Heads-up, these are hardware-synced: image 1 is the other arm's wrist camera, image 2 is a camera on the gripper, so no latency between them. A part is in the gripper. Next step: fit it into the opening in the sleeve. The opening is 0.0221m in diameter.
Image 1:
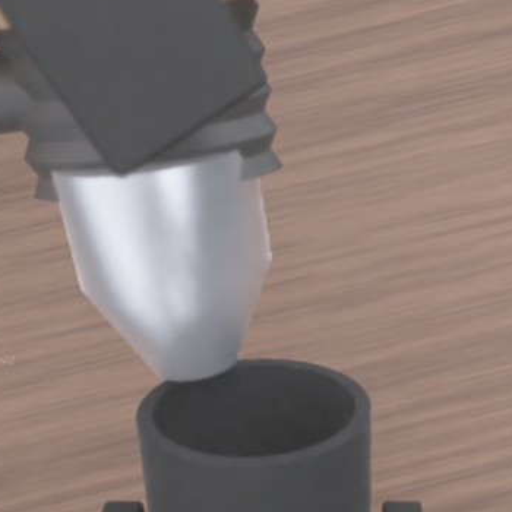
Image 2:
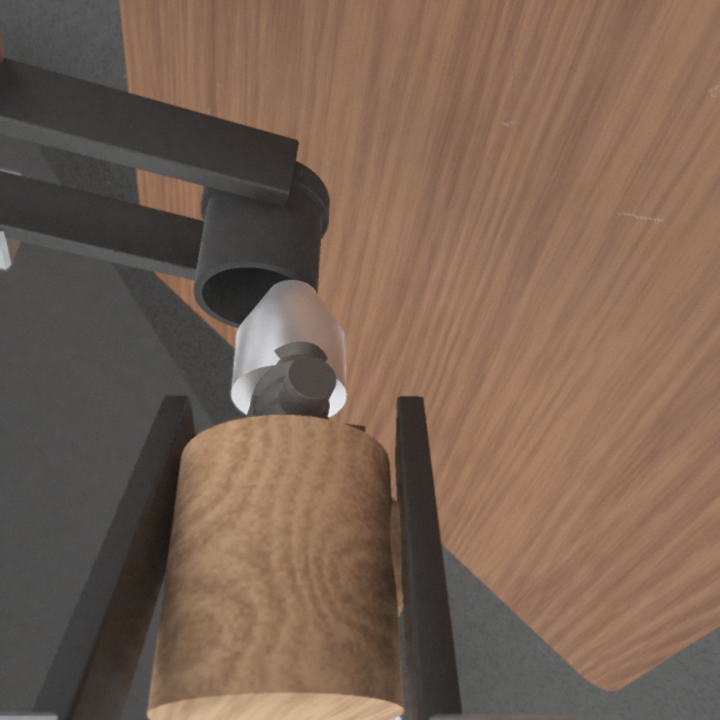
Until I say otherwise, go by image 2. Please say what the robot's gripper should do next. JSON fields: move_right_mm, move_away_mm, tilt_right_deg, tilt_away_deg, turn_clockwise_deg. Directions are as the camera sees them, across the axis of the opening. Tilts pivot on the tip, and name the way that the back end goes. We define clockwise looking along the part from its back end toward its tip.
{"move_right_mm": -7.4, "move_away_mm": 6.2, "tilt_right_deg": -2, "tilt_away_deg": 6, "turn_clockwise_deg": 0}
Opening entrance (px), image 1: (254, 407)
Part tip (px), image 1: (196, 362)
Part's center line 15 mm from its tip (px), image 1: (169, 233)
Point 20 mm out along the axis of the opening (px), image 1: (243, 228)
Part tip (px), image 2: (292, 295)
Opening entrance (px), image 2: (255, 299)
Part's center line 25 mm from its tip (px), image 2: (289, 402)
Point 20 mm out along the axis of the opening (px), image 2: (246, 384)
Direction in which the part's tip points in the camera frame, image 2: [-0.03, -0.82, 0.57]
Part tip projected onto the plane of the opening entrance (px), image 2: (293, 286)
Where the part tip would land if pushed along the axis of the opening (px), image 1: (198, 381)
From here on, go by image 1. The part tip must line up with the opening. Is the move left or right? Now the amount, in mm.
6 mm right
